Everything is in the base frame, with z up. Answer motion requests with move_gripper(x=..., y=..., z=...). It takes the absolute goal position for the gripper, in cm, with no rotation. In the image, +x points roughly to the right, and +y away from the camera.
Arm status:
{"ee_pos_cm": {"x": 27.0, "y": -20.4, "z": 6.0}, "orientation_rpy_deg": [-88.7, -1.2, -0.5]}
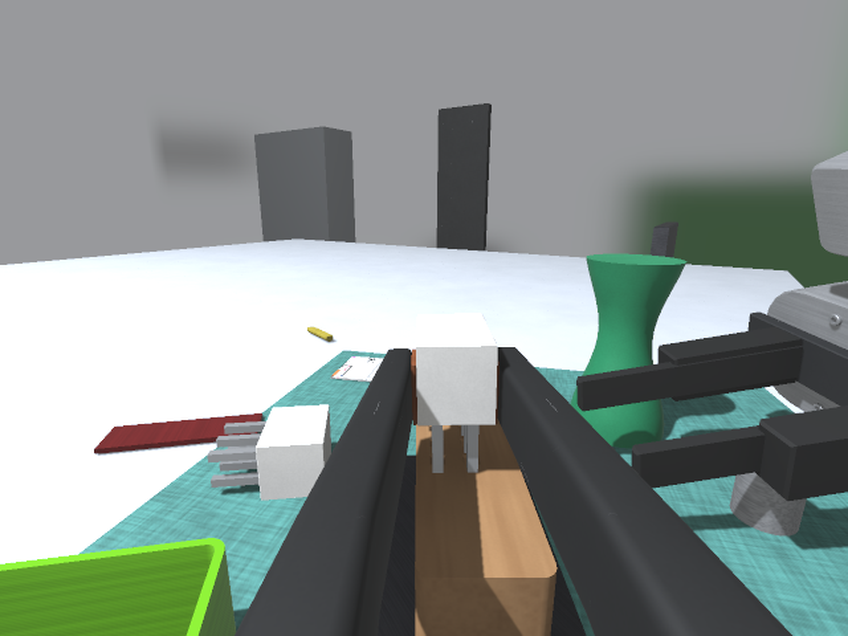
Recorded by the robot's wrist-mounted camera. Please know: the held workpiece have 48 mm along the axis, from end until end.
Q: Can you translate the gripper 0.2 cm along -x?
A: move_gripper(x=26.8, y=-20.4, z=6.0)

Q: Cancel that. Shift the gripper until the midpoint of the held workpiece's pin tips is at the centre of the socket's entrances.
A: move_gripper(x=27.0, y=-19.7, z=5.9)

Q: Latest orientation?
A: [-88.7, -1.2, -0.5]
